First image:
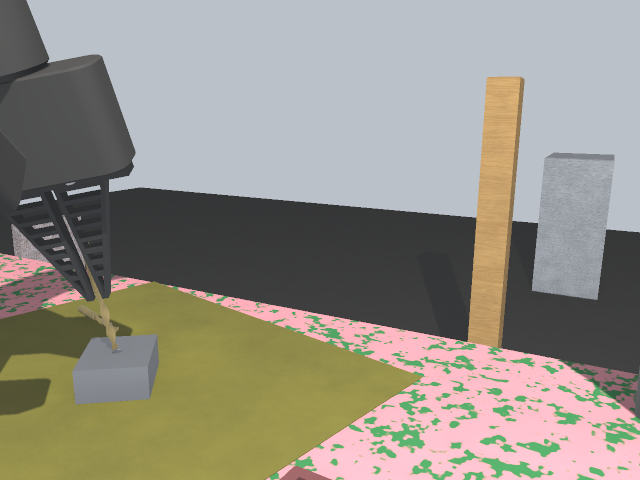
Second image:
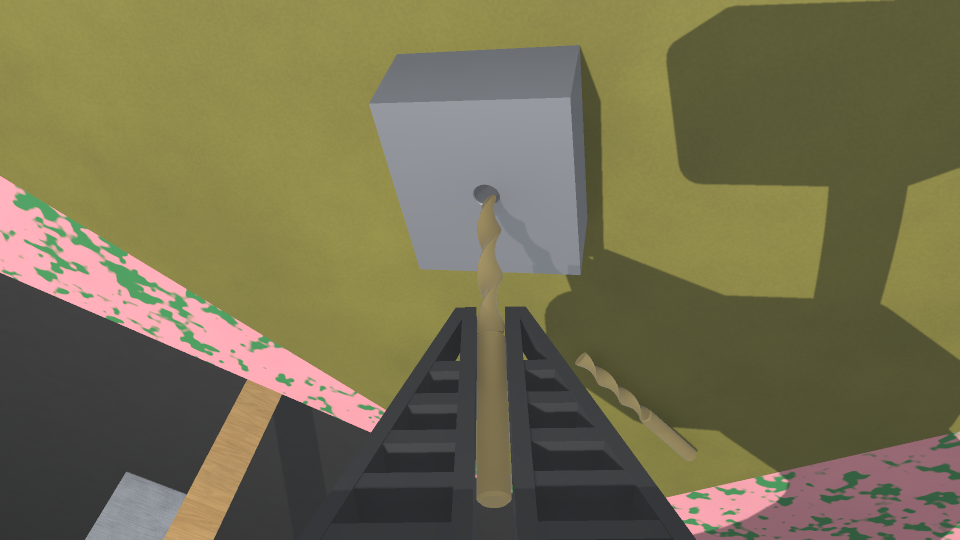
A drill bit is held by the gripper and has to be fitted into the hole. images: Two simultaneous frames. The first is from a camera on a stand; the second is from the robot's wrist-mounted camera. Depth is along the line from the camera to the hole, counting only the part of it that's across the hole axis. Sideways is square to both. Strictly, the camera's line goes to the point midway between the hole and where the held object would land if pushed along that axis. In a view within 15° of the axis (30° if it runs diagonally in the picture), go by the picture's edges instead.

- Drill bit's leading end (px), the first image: (115, 348)
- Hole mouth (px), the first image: (116, 351)
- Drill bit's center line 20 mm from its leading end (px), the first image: (106, 318)
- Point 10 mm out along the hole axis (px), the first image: (115, 336)
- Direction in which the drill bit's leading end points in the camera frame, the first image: [0.18, 0.95, 0.23]
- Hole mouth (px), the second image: (486, 195)
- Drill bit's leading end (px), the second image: (488, 203)
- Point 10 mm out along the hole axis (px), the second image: (477, 225)
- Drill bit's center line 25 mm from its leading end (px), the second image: (490, 285)
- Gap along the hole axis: 2 mm
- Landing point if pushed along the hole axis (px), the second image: (490, 197)
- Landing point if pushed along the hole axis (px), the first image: (115, 351)

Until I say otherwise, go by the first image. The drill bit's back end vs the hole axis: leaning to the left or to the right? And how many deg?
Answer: Left, 10.8°

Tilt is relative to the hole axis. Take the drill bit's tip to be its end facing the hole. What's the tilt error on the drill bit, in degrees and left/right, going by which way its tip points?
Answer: 10.8° right

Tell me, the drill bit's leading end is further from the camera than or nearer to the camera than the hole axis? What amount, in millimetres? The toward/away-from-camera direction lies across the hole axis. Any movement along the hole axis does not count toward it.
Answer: Further, 1 mm
